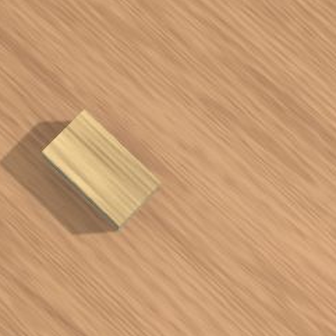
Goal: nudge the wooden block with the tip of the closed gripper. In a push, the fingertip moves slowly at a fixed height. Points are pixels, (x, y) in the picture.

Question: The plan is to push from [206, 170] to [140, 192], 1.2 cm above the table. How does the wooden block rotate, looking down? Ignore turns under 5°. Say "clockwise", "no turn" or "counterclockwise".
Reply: clockwise
